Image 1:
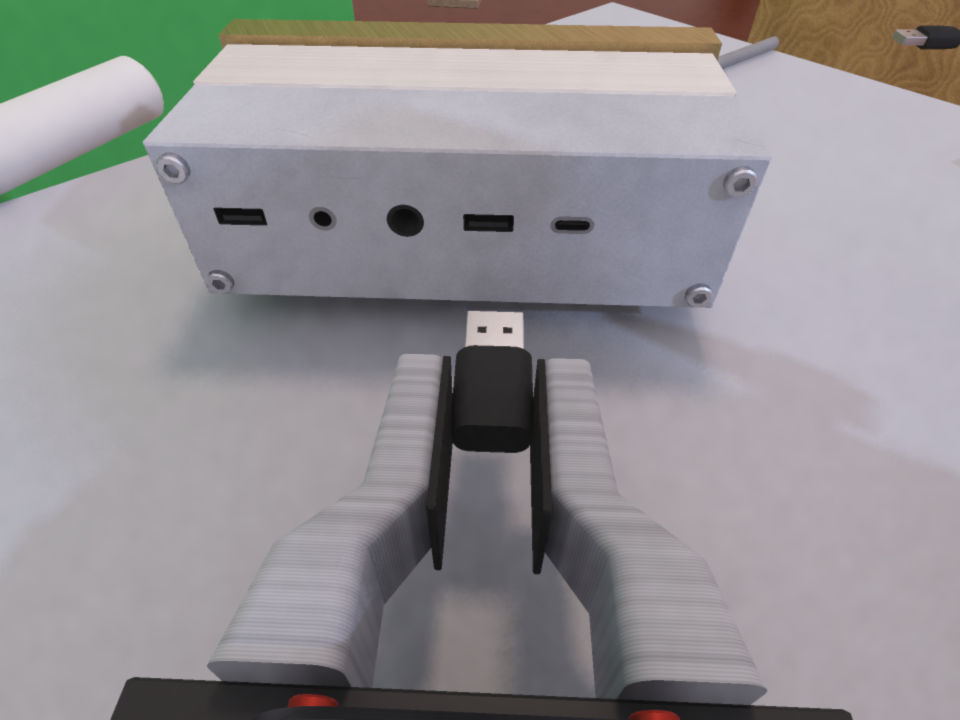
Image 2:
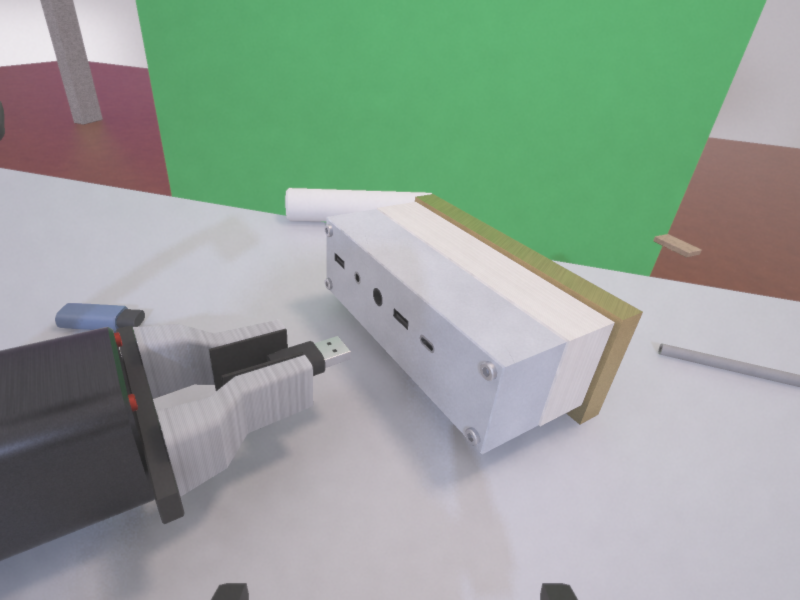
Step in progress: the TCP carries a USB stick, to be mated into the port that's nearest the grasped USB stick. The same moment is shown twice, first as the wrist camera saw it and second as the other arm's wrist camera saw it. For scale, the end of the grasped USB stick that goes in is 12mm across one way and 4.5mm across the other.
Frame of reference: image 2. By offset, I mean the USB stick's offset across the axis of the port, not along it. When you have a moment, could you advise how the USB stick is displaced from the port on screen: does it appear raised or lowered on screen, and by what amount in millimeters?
Lowered, 5 mm

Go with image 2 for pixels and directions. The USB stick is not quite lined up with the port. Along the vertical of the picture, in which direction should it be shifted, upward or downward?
Upward

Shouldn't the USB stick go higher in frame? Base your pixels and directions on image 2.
Yes

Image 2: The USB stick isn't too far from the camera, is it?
Yes, it is.
